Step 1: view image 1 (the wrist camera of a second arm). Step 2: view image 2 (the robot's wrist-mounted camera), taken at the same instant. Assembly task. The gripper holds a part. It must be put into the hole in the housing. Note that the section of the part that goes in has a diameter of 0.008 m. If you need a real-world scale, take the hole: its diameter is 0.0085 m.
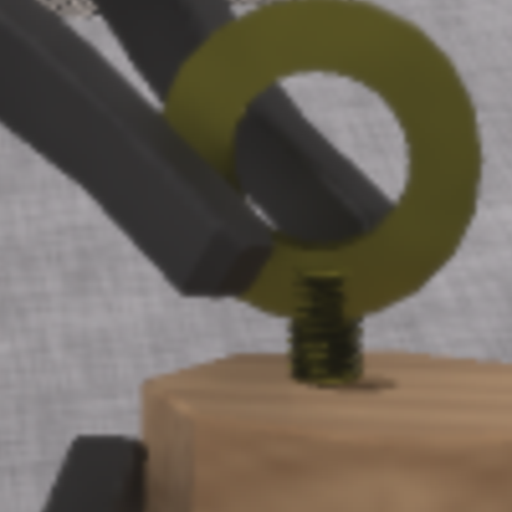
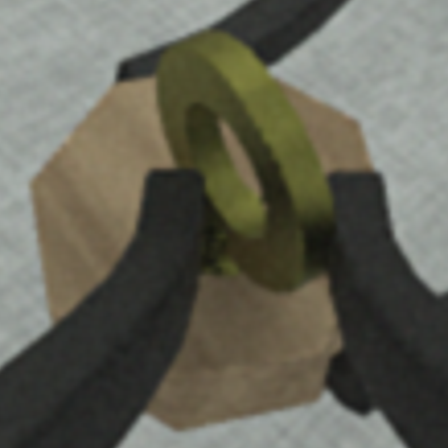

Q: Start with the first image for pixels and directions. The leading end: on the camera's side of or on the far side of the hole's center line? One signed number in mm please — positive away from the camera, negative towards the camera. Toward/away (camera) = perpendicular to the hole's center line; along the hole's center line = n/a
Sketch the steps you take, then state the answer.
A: The first image: leading end at [326, 376], hole at [349, 382]
The second image: leading end at [223, 252], hole at [212, 241]
Let g be the gap along the axis, d the offset away from the first image's camera, and s the offset to the right in the first image
s ≈ -2.4 mm
In the first image it looks 0.5 mm out along the axis: 0.98 g + 0.17 d = 0.5
In the second image it looks 1.5 mm across the axis (right is positive): -0.84 d - 0.55 s = 1.5
Solving: g = 0.5 mm, d = -0.2 mm
So: -0.2
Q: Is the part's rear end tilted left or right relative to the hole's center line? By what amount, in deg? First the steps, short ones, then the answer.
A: Leading end at [326, 376]
30 mm back along its center line: [317, 81]
If it were straight, that would be at [337, 79]
The difference has a component of 19.5 px left
At about 10.11 px/mm, that's 19.5 / 10.11 = 1.9 mm
Its rear end leans asin(1.9 / 30) = 4° that way, so its leading end points right
So: left, 4°
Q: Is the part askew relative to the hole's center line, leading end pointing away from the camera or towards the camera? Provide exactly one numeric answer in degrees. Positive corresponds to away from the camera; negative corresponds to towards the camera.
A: 5
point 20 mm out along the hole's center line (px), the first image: [357, 186]
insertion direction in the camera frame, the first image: [-0.04, 0.99, 0.11]
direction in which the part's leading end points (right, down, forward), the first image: [0.02, 0.98, 0.20]
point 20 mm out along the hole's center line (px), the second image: [208, 162]
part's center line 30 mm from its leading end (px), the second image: [248, 127]
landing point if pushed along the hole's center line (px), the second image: [223, 254]
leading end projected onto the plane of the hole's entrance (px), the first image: [326, 381]
